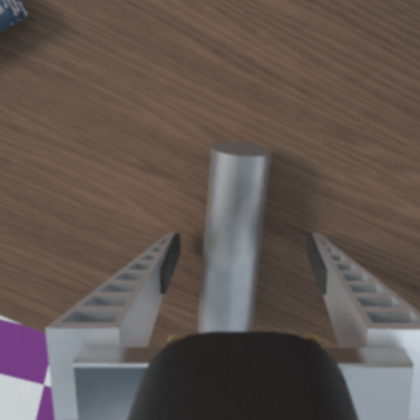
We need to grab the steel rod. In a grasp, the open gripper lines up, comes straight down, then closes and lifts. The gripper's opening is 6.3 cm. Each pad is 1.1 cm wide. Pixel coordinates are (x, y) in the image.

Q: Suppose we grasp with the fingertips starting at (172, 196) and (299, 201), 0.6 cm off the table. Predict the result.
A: It's held firmly, and lifts cleanly.
